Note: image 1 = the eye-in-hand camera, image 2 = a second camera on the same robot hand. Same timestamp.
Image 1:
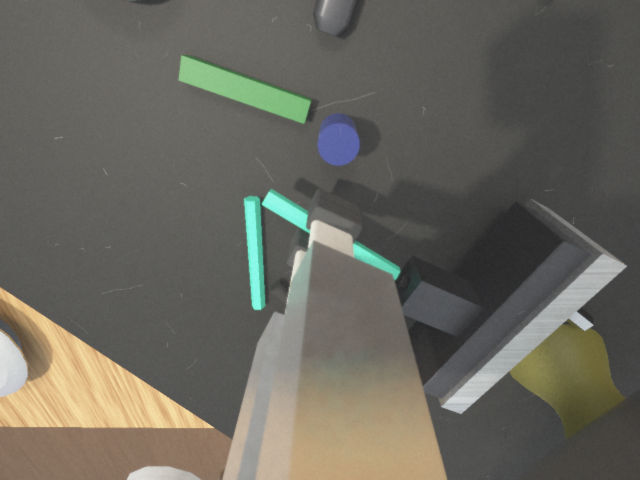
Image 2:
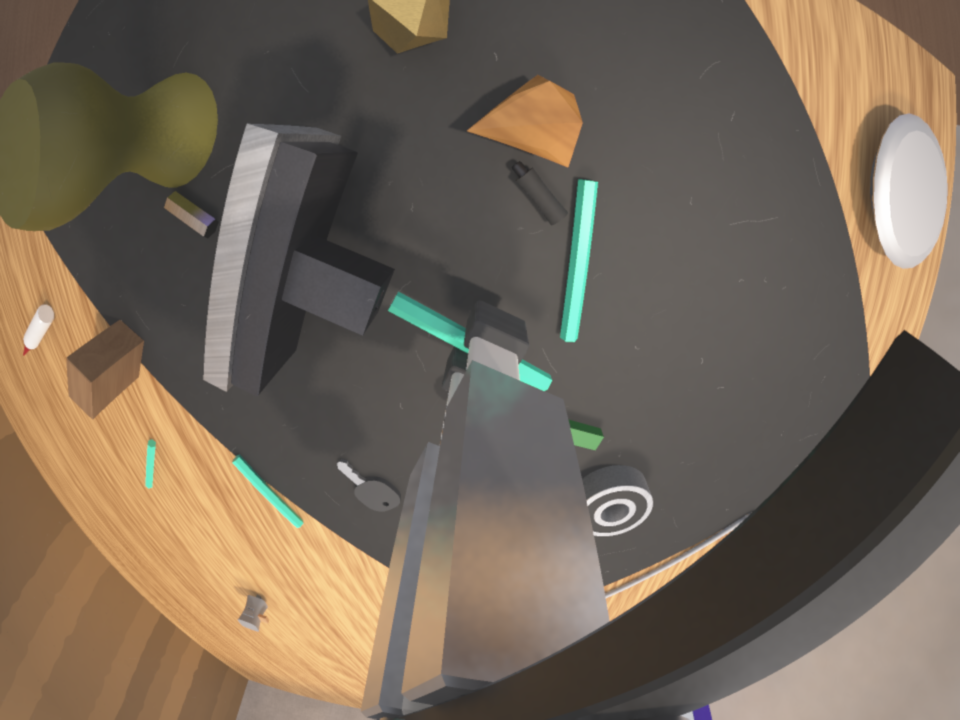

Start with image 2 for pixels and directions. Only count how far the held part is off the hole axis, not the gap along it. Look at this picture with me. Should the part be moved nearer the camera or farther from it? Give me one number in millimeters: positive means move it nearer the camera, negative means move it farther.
+3.4 mm

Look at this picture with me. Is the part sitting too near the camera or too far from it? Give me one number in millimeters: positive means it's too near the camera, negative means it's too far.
-3.4 mm

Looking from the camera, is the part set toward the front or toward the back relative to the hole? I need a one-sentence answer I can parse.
It is set toward the back.

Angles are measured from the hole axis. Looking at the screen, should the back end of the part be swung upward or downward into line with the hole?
upward

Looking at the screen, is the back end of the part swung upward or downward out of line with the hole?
downward

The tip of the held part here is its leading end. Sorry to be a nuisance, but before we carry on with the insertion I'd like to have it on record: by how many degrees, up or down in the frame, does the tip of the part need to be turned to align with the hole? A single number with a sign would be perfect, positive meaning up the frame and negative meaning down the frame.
-5°

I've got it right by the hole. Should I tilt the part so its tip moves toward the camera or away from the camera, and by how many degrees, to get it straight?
Tip away from the camera, 6°

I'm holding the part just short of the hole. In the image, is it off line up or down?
up
